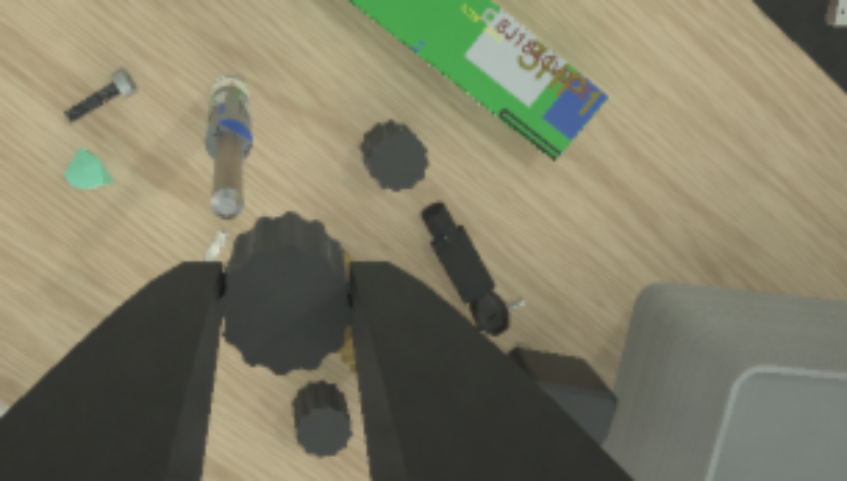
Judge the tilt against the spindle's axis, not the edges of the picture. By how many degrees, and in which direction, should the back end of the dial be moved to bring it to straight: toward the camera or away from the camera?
3°, away from the camera
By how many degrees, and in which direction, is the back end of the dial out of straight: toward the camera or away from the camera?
3°, toward the camera
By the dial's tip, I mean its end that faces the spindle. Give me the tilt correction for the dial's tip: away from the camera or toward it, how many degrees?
Toward the camera, 3°
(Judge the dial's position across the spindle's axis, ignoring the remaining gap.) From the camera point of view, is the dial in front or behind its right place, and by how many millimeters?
Behind, 4.6 mm
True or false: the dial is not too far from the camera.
False
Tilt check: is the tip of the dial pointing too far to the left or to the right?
right
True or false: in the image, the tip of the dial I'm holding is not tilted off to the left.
True
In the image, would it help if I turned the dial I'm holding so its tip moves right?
No
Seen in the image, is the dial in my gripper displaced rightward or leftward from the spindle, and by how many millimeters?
Rightward, 11.8 mm
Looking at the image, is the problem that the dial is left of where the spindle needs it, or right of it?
It's right of it.
